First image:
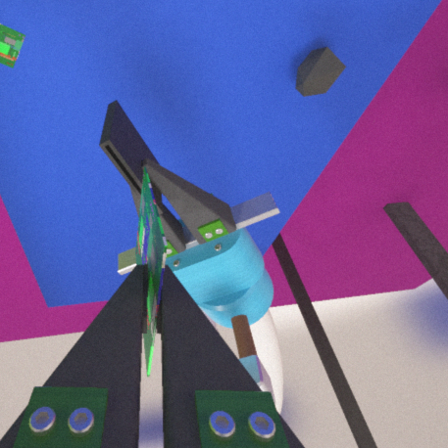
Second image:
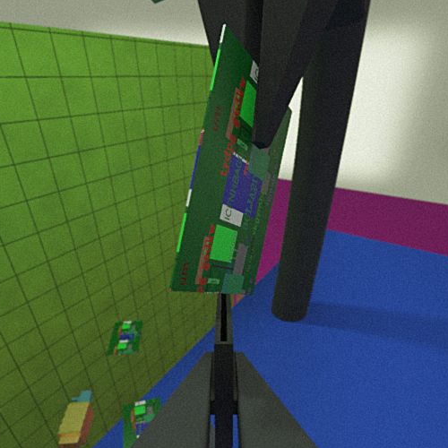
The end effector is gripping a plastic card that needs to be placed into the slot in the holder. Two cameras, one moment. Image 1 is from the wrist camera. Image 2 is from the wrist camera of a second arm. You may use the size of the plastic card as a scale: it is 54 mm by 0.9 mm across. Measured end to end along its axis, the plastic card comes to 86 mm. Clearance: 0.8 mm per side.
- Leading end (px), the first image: (140, 211)
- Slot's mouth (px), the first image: (133, 181)
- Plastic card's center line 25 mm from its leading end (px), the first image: (143, 232)
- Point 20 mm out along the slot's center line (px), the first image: (132, 203)
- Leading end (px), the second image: (217, 293)
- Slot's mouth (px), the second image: (223, 312)
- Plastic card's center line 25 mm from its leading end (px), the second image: (231, 231)
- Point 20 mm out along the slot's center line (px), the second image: (223, 268)
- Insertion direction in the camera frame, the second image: [0.00, 0.97, 0.25]
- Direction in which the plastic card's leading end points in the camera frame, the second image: [-0.21, 0.98, 0.04]
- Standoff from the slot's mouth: 0.0130 m
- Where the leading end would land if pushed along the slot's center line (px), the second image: (218, 323)
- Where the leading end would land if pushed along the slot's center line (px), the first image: (140, 197)
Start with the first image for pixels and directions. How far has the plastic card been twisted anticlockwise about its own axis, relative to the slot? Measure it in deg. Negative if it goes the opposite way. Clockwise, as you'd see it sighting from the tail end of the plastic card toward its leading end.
-37
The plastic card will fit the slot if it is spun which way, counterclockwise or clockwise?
counterclockwise
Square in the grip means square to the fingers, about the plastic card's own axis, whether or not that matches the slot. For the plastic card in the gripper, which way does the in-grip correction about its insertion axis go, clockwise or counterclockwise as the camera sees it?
counterclockwise
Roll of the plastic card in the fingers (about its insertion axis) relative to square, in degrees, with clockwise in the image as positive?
6°
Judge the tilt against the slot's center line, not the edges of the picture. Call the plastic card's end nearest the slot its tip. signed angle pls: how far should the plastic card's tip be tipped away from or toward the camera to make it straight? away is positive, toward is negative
-16°
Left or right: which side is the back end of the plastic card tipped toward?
Right
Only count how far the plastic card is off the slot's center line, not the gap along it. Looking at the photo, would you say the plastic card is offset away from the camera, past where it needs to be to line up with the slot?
Yes
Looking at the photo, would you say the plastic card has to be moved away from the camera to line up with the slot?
No
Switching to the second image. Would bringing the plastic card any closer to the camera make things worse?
Yes
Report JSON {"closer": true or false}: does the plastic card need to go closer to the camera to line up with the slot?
{"closer": false}
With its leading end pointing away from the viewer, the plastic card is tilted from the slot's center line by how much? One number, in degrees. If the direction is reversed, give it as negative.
-12
